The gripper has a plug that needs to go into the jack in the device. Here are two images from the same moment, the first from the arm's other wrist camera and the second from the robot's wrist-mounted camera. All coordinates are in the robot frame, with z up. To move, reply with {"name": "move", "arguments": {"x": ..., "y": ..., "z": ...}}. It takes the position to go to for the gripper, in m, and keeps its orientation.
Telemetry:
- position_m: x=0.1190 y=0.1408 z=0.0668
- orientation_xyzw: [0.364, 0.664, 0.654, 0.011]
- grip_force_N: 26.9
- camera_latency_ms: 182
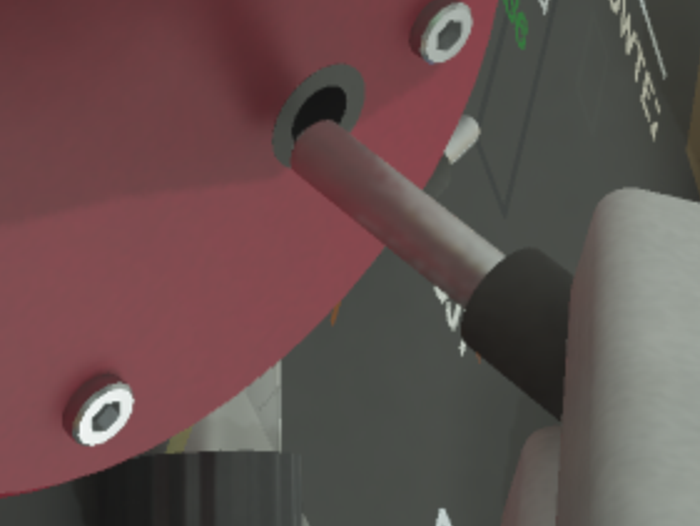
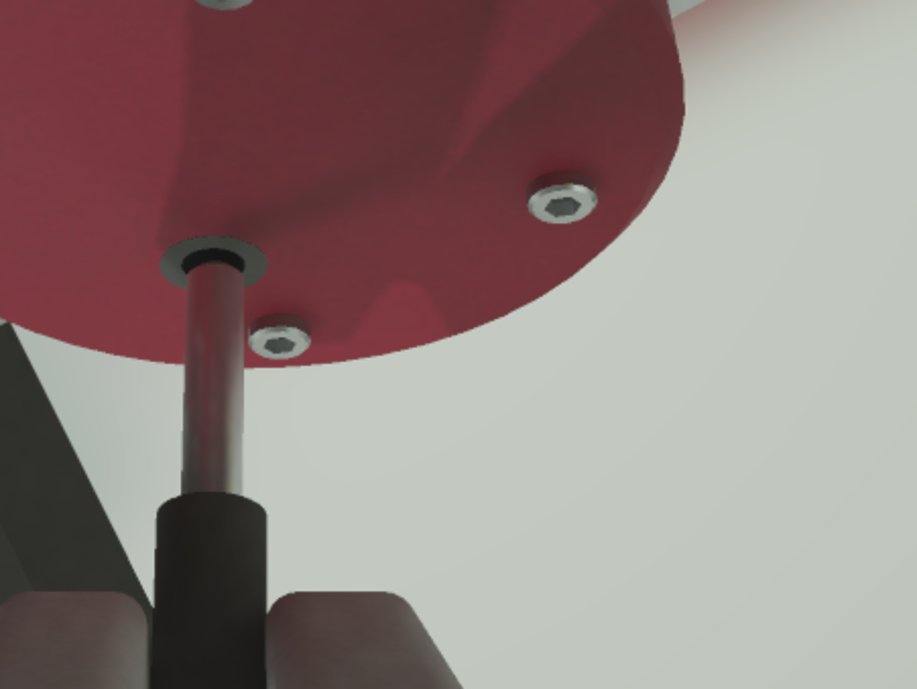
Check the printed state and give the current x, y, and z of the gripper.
x=0.1190 y=0.1408 z=0.0668
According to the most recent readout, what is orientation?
[0.364, 0.664, 0.654, 0.011]
